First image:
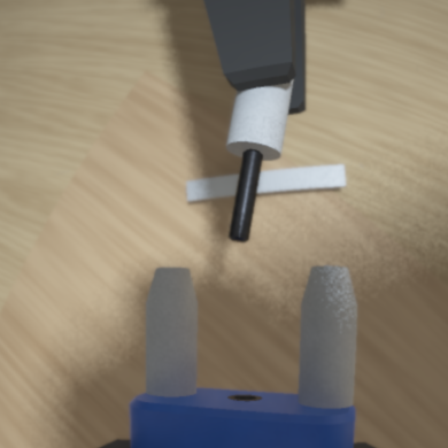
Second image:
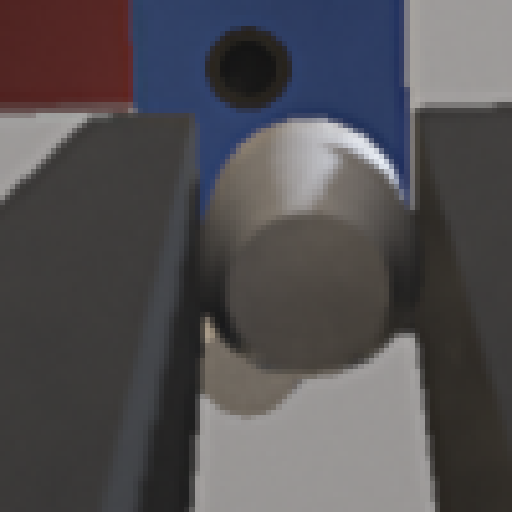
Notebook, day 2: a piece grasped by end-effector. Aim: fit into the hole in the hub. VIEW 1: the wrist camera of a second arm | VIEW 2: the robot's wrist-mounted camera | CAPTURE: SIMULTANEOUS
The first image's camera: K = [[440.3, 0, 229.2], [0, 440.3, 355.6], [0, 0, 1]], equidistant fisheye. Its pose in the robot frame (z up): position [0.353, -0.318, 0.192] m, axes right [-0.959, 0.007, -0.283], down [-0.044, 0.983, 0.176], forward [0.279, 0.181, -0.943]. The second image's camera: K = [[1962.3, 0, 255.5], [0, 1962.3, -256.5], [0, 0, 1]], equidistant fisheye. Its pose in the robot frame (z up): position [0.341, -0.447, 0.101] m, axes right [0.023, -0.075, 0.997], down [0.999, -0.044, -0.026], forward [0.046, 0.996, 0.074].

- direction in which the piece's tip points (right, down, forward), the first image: [-0.17, 0.98, 0.13]
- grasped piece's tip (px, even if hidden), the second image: (306, 177)
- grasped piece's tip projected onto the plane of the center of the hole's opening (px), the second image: (303, 78)

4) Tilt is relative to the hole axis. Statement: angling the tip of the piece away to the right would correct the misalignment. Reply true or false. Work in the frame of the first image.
true
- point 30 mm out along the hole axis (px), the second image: (238, 166)
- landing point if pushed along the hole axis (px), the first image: (234, 401)
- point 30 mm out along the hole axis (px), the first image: (248, 245)
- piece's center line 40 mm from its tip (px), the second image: (308, 278)

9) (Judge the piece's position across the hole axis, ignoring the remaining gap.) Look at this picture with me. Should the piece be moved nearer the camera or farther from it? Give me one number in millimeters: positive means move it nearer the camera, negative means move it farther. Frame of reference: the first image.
-4.0 mm

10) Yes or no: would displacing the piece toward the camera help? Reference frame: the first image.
No
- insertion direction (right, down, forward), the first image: [-0.02, 1.00, 0.09]
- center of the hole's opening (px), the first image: (245, 397)
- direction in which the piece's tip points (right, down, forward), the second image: [0.02, 0.11, 0.99]
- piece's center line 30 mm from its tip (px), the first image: (263, 97)

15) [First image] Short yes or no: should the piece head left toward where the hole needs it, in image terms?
No
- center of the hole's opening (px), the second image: (248, 68)
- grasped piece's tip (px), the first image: (237, 241)

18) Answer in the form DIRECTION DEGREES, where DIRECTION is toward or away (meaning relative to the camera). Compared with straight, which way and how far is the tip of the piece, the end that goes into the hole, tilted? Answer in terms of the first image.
away 2.2

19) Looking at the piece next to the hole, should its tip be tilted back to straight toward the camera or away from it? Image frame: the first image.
Its tip should be tilted back toward the camera.

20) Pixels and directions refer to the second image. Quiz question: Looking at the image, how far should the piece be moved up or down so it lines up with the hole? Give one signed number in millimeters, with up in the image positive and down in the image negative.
+0.8 mm
